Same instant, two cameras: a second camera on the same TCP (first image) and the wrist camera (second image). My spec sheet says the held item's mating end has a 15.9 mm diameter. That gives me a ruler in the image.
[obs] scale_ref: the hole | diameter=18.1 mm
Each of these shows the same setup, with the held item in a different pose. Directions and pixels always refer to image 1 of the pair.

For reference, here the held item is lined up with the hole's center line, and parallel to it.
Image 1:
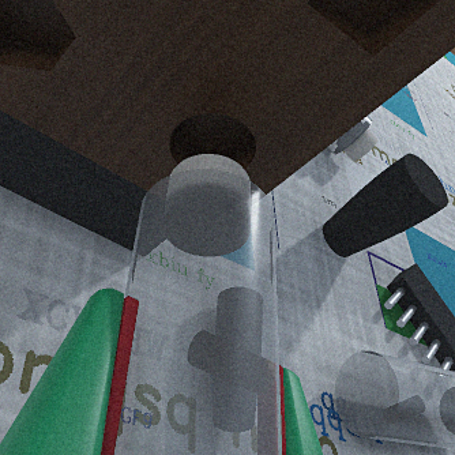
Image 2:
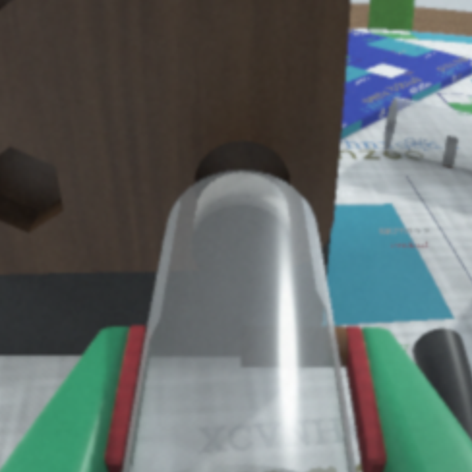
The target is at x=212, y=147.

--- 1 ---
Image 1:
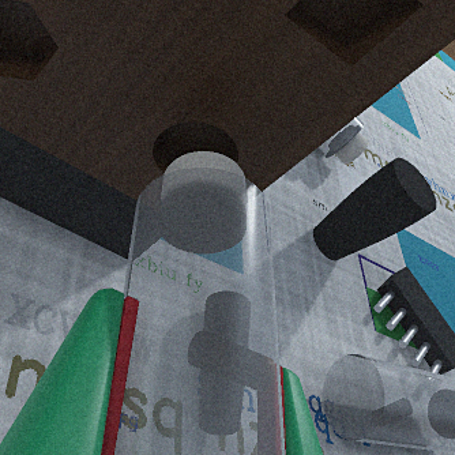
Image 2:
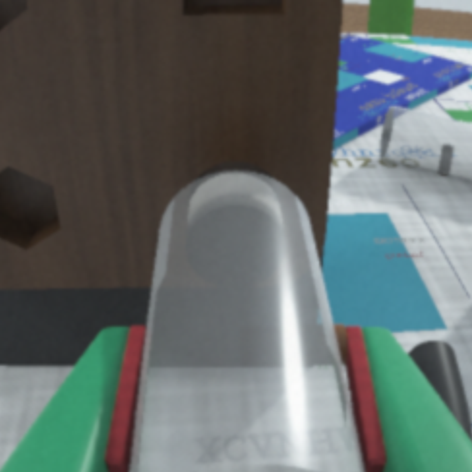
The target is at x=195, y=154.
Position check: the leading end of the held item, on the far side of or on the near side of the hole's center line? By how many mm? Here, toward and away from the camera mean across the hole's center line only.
near side, 4 mm
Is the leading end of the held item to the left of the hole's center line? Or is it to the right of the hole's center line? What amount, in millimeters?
right, 2 mm
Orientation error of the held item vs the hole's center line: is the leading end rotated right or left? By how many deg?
left, 2°
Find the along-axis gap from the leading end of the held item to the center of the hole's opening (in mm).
10 mm

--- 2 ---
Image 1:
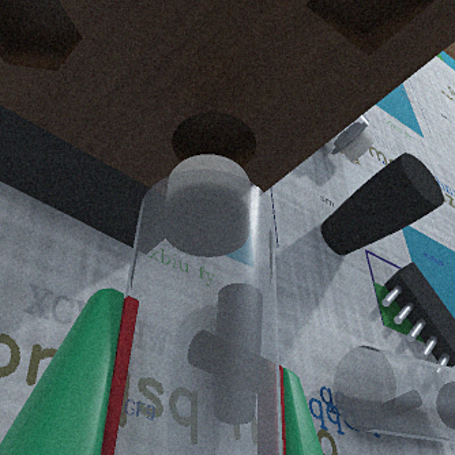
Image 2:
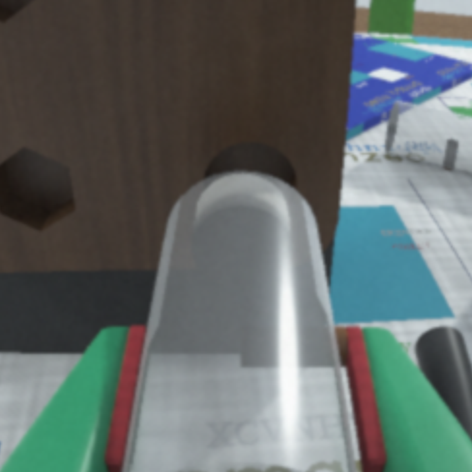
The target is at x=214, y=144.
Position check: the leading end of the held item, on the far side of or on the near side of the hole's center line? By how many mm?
near side, 2 mm
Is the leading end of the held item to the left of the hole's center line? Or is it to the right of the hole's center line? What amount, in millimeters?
0 mm
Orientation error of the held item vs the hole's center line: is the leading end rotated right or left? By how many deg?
0°
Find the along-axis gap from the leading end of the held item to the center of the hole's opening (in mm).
13 mm

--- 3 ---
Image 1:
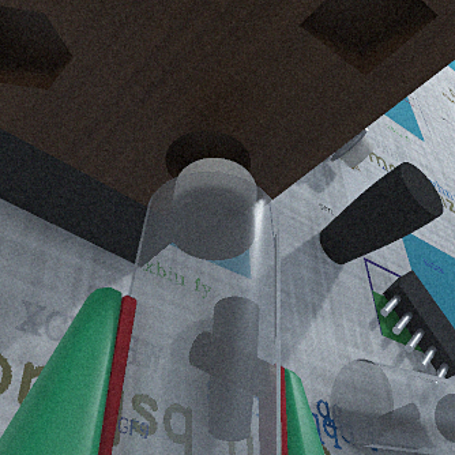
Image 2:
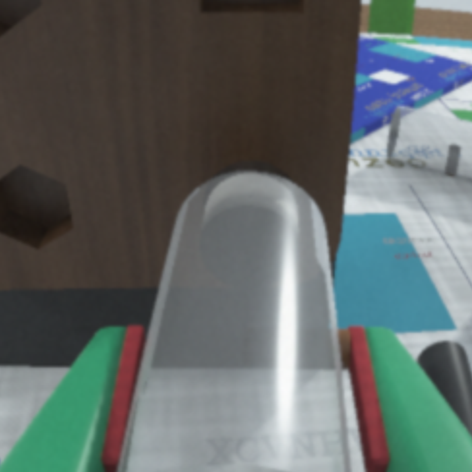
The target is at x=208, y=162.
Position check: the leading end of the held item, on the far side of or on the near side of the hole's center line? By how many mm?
near side, 3 mm
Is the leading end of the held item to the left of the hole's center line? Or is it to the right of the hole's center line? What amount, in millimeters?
right, 2 mm
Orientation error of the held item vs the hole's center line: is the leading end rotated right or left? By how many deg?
right, 2°
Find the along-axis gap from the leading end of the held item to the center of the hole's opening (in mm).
9 mm

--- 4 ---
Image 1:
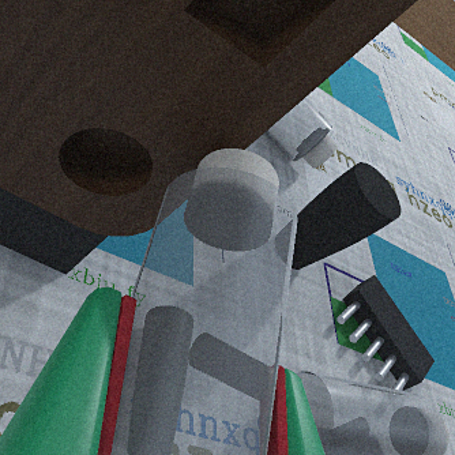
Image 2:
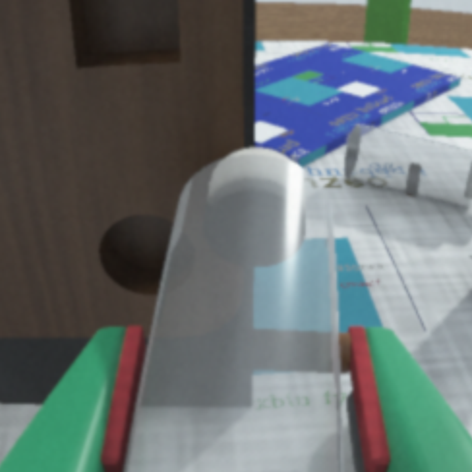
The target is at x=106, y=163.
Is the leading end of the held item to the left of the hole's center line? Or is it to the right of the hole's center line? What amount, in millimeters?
right, 25 mm
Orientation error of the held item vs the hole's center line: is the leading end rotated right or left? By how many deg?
right, 8°
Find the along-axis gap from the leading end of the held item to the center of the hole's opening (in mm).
1 mm
